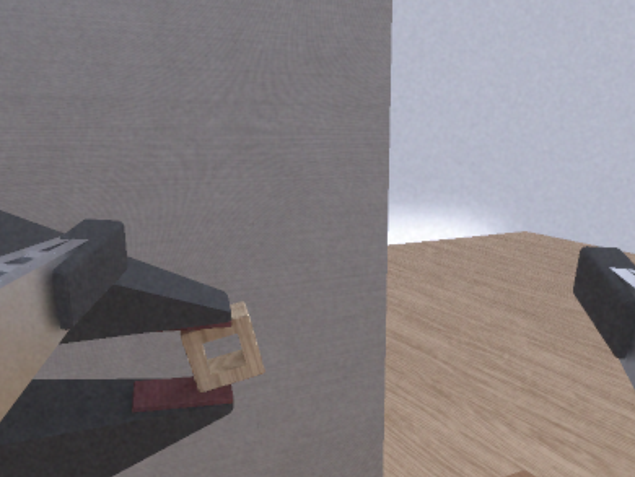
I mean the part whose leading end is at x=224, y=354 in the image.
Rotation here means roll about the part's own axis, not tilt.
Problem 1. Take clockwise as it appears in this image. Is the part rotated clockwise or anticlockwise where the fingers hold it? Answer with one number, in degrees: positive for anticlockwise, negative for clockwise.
14
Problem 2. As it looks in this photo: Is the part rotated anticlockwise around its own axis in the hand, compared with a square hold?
yes
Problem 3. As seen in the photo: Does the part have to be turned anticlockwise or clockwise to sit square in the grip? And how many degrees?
clockwise, 14°
